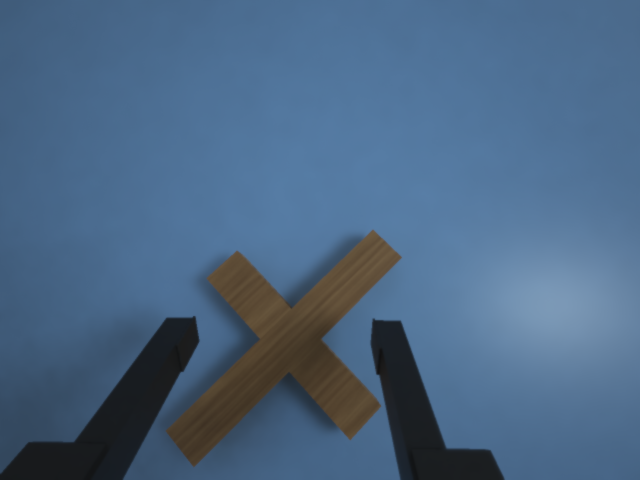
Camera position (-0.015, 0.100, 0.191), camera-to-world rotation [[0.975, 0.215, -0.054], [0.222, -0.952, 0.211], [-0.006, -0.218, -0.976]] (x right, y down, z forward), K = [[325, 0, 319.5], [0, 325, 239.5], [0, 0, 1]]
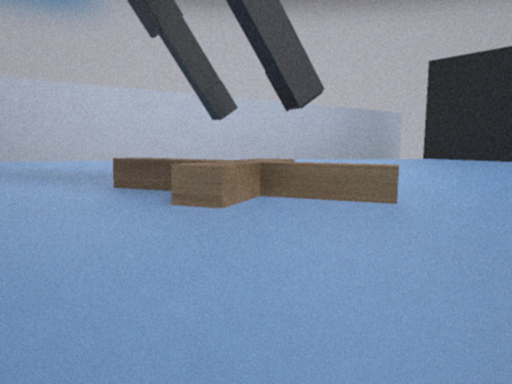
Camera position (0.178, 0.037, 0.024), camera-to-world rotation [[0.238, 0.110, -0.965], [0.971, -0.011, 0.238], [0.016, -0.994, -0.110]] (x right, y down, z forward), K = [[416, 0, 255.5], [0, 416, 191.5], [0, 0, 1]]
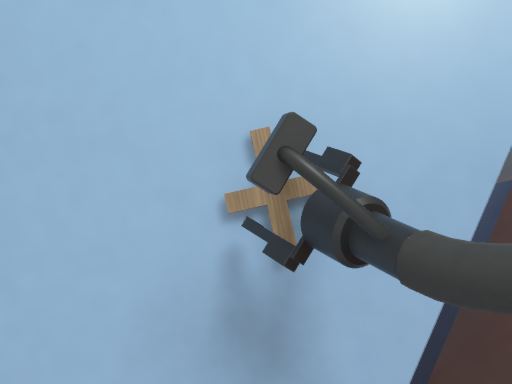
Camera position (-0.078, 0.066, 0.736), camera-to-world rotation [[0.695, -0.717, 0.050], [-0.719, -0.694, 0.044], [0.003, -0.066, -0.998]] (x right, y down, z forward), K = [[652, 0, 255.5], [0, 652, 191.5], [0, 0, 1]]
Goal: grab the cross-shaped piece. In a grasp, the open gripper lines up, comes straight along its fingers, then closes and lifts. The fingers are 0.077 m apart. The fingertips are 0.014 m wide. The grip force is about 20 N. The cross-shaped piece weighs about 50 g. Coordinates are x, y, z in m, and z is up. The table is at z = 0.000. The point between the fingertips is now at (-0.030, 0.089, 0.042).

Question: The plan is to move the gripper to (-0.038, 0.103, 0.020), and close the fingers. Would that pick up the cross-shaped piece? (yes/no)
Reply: no
